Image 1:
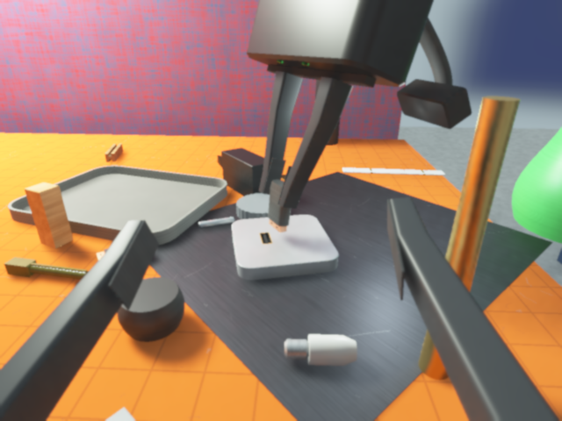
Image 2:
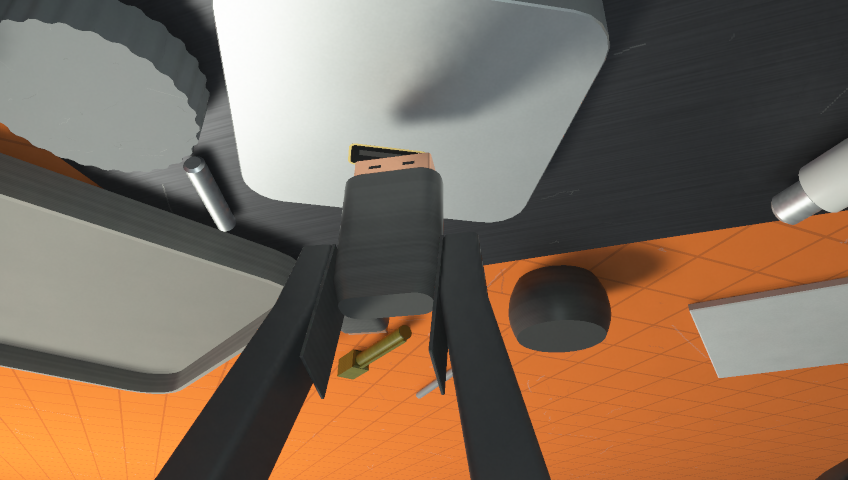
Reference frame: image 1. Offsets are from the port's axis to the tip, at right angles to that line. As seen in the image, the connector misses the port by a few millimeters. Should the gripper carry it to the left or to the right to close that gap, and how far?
To the left, 10.4 mm

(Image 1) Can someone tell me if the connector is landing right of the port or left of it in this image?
It's landing right of it.

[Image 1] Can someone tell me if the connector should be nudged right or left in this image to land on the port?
It should be nudged left.

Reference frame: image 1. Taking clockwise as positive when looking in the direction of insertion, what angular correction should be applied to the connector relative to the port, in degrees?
21°

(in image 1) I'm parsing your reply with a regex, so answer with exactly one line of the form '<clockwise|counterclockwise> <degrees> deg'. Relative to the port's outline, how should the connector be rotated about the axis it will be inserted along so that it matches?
clockwise 21 deg

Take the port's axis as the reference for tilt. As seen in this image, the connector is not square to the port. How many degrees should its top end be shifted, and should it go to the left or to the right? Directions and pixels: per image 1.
5 degrees, to the left

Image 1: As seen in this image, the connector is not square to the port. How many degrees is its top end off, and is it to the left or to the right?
5 degrees, to the right

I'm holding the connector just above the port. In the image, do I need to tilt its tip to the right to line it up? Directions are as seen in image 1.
Yes
